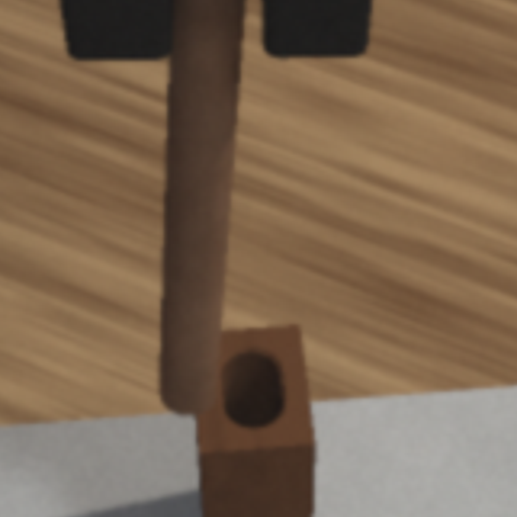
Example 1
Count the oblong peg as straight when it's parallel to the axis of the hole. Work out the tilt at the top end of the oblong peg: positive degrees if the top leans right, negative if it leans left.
+4°

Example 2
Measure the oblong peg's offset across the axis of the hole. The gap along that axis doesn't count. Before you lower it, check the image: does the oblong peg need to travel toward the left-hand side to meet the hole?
No
